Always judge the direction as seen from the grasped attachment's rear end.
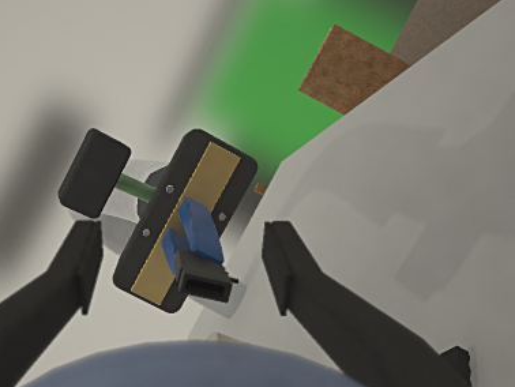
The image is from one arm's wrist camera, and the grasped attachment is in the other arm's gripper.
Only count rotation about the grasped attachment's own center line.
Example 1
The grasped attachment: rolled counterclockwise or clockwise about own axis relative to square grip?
clockwise

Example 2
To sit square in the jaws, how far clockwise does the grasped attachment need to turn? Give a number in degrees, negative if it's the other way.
-15.0
